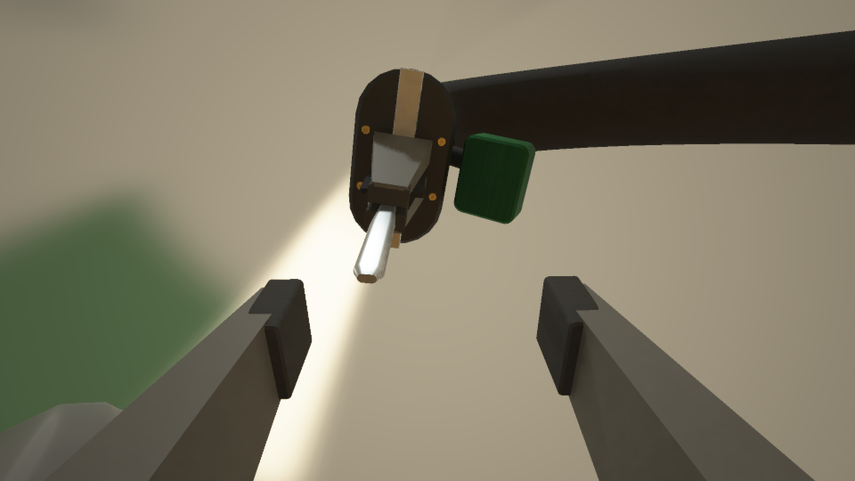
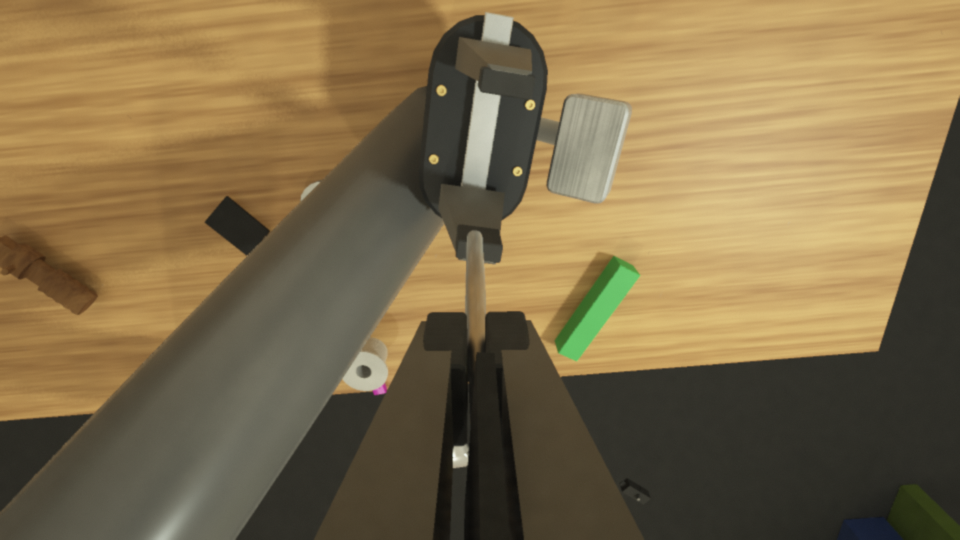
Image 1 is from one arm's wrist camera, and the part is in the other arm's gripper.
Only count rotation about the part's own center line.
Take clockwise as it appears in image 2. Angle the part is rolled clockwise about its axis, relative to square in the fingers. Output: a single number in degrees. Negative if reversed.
4.3
